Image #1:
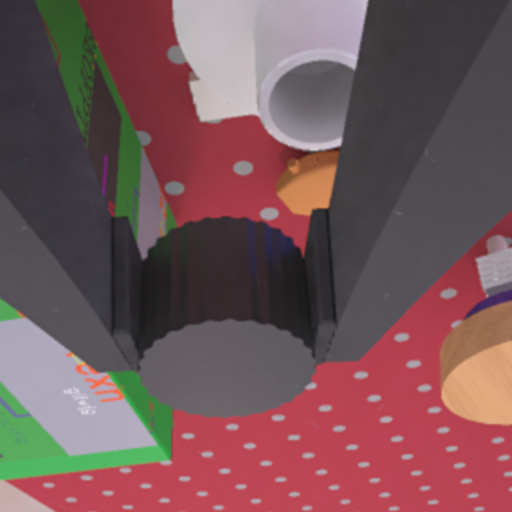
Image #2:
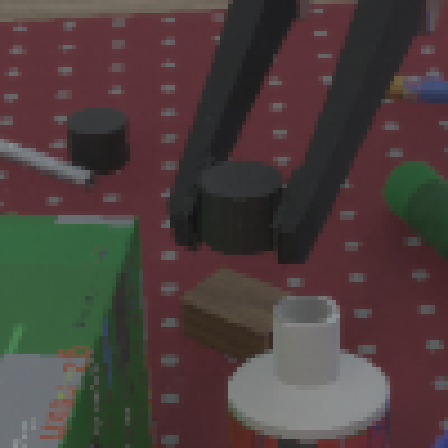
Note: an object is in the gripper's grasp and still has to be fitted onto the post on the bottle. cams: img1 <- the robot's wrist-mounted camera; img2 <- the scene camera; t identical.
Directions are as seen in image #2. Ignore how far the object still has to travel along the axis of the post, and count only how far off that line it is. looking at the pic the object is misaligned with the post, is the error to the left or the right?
to the left
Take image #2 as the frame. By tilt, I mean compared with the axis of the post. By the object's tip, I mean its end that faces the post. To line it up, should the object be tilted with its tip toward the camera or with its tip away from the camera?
Tilt it 2° with its tip toward the camera.
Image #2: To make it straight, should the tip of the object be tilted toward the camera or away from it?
The tip should be tilted 2° toward the camera.
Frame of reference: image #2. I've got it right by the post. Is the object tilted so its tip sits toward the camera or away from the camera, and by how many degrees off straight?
Tip away from the camera, 2°
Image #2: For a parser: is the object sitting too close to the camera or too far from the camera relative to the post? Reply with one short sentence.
It is too close to the camera.
